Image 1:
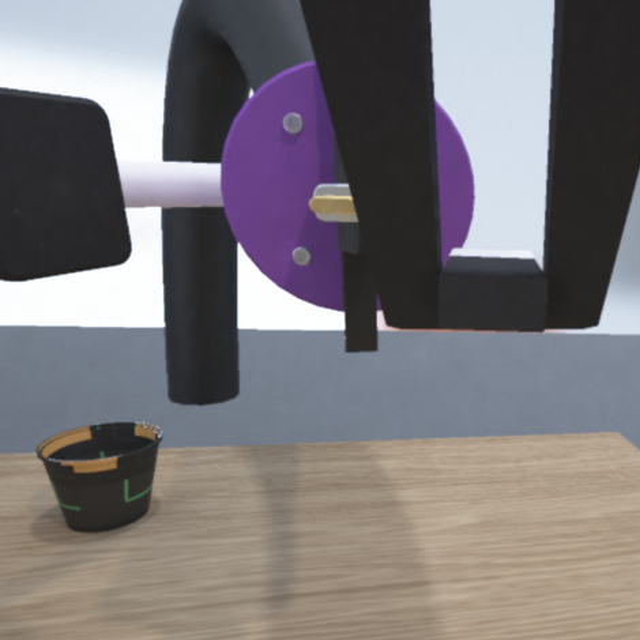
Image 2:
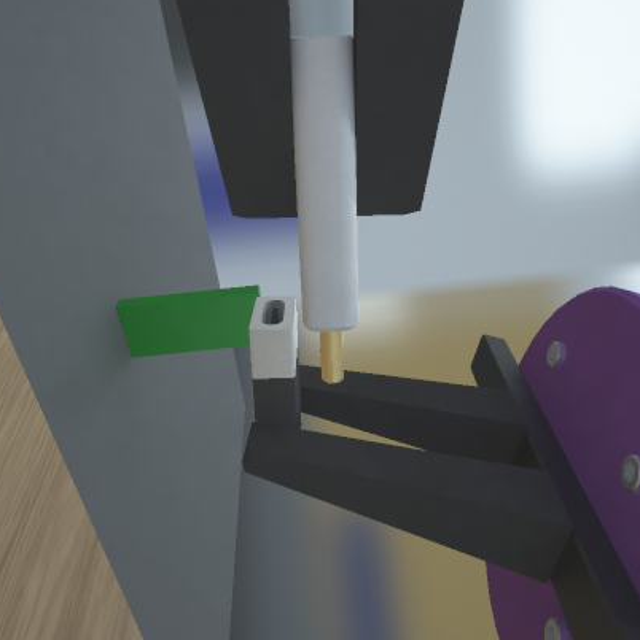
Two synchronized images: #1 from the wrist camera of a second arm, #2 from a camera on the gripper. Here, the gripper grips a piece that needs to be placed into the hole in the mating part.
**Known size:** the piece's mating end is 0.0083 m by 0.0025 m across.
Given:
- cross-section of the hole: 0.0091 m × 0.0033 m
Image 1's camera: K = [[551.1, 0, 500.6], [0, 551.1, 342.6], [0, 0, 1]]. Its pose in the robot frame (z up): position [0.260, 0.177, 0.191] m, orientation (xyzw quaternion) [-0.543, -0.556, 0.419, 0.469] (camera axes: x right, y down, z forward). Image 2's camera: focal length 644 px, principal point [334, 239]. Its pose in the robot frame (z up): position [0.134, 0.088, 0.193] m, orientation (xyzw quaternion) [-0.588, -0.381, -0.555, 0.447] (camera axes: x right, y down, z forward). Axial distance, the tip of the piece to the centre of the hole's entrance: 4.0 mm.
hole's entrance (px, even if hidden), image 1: [491, 270]
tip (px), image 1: [336, 205]
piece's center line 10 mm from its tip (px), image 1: [351, 203]
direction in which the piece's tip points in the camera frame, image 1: [0.03, 0.27, -0.96]
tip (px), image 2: [332, 366]
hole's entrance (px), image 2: [273, 311]
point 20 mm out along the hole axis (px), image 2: [266, 185]
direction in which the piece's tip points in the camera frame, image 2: [0.03, 0.95, 0.31]
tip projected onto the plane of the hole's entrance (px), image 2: [333, 396]
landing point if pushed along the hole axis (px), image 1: [328, 206]
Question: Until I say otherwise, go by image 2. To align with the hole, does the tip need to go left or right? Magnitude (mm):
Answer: 7.4 mm left
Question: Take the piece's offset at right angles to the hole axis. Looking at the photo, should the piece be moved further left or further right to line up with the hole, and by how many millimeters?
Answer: Further left, 7.4 mm
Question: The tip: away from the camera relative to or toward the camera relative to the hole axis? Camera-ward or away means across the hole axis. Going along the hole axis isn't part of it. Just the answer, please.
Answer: toward
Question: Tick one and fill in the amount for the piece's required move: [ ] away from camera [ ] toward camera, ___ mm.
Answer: Away from camera, 24.8 mm
